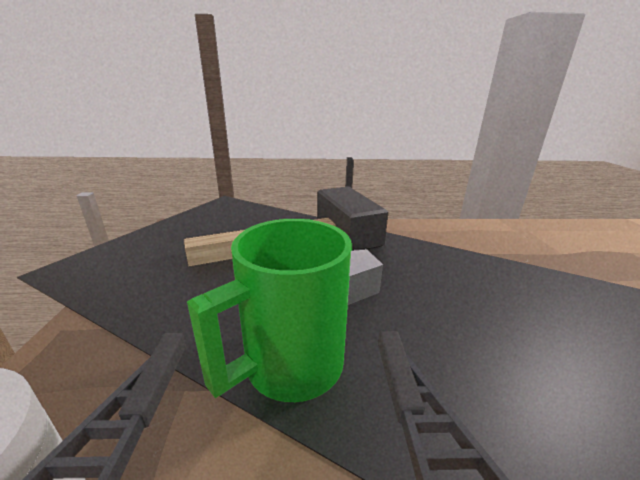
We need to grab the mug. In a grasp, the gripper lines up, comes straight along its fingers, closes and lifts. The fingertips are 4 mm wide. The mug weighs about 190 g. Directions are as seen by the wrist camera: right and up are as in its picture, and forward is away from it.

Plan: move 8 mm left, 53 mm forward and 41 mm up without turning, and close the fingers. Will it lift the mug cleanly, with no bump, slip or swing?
No
